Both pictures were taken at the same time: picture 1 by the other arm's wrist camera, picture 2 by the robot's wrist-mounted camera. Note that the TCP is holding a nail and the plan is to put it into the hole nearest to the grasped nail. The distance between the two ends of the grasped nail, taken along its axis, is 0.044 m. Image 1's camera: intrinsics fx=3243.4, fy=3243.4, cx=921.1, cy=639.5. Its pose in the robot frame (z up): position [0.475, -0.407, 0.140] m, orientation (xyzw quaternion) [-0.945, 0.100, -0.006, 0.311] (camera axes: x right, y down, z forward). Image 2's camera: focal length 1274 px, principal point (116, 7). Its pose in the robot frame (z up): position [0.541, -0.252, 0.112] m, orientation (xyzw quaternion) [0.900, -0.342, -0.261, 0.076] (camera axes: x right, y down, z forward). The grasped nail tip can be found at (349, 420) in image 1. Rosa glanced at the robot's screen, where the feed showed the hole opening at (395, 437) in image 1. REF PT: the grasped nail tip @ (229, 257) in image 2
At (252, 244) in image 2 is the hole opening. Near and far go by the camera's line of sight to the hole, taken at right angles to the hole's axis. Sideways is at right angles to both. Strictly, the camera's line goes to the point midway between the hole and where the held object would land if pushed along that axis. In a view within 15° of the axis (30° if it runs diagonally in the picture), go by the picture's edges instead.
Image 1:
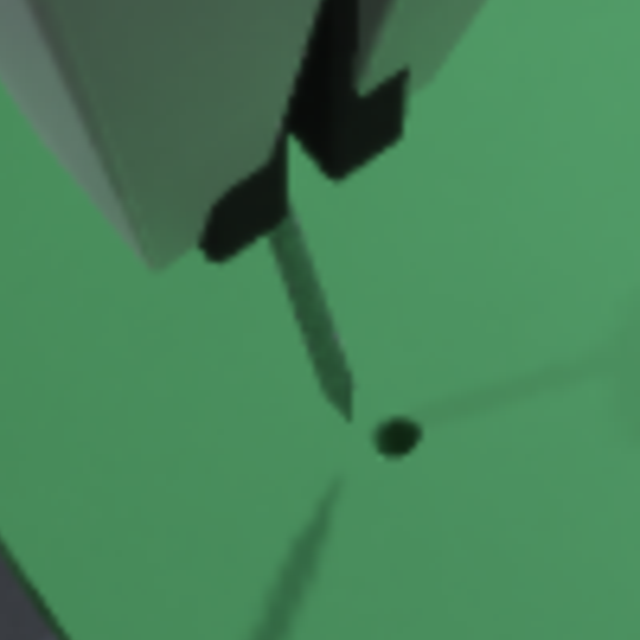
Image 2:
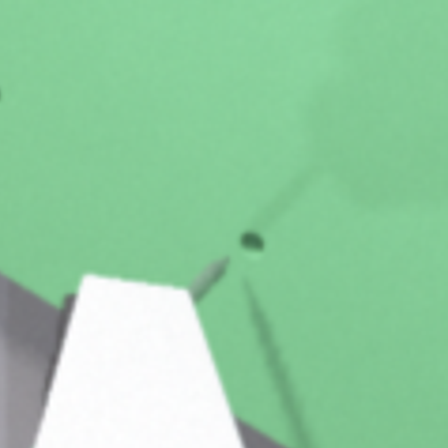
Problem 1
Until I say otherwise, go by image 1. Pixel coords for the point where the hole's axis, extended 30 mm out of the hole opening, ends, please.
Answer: (292, 76)
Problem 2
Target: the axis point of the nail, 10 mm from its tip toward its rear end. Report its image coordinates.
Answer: (307, 300)
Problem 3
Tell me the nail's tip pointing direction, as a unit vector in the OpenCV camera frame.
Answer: [0.11, 0.64, 0.76]
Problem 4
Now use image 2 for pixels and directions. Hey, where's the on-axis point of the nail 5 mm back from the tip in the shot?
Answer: (209, 277)
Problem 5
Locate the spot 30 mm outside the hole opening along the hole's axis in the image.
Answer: (147, 397)
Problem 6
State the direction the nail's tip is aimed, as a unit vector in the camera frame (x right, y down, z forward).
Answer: [0.49, -0.28, 0.82]
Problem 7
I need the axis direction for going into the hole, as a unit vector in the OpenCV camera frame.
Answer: [0.42, -0.32, 0.85]
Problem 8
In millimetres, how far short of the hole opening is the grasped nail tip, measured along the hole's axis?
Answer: 2 mm
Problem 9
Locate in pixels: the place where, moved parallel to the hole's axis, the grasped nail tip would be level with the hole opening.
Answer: (233, 250)
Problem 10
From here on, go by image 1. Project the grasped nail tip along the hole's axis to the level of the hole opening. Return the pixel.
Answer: (354, 436)
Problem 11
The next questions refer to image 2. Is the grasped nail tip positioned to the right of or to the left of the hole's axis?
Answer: left
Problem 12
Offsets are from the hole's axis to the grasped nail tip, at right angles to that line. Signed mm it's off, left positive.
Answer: 1 mm
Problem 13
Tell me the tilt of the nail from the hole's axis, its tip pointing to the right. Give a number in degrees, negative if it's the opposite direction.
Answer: 5
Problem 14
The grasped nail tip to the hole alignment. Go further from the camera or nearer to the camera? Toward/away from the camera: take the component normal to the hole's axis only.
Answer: nearer
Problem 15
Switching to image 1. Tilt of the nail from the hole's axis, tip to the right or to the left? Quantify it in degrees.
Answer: 2° right
